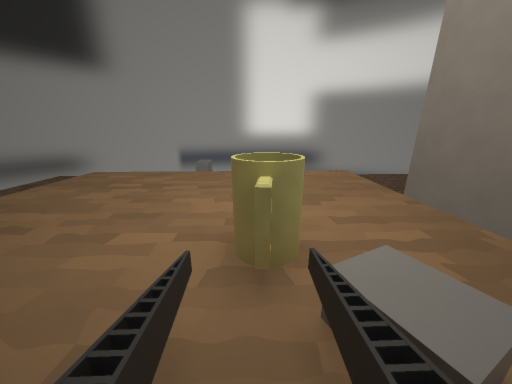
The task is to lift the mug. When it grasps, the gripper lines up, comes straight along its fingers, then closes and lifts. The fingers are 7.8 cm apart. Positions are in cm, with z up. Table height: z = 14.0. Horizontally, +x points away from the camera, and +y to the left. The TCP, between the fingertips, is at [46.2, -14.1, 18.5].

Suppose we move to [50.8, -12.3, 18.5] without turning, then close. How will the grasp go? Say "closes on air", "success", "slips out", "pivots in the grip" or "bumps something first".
success

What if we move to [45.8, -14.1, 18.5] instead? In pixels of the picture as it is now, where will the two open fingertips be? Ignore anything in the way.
[188, 265] and [310, 262]

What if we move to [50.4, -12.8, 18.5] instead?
[191, 230] and [281, 228]
